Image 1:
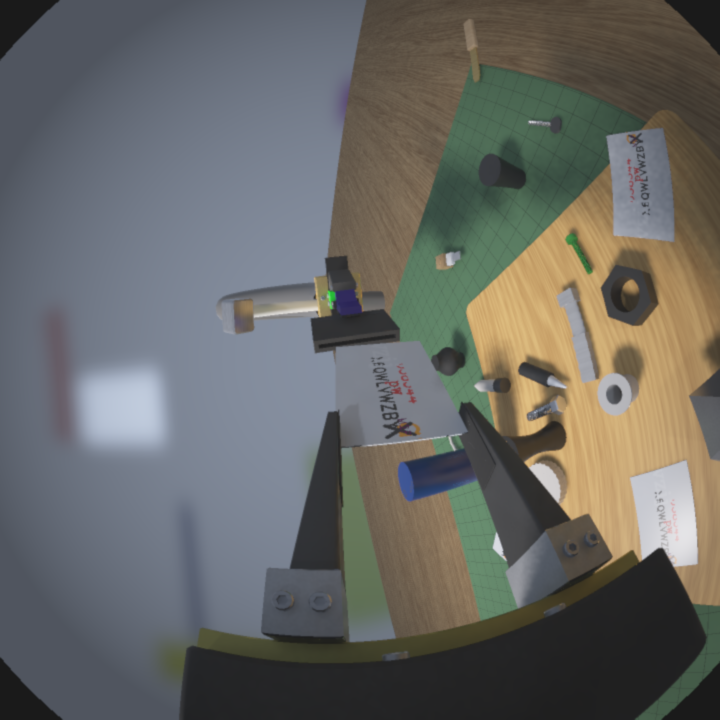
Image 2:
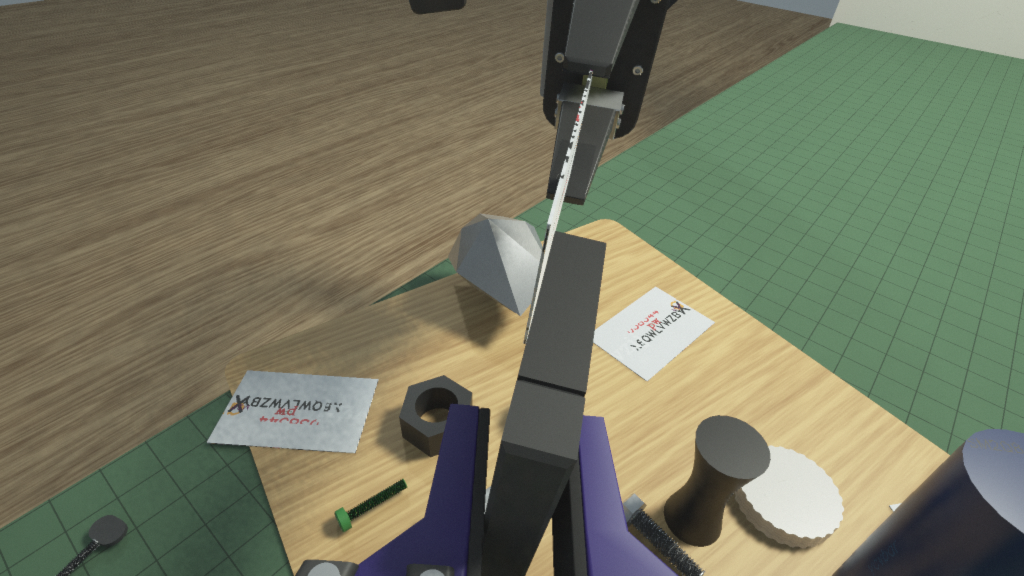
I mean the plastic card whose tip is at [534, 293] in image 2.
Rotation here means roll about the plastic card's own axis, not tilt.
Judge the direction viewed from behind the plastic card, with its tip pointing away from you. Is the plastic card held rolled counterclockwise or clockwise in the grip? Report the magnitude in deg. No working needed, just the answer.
counterclockwise, 3 deg
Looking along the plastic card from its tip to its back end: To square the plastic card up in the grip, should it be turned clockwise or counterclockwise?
counterclockwise
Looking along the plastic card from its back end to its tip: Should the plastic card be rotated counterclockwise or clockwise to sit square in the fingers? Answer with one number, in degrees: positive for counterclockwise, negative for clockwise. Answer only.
-3
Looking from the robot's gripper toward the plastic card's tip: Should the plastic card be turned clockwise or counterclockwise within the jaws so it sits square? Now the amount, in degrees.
clockwise, 3 deg
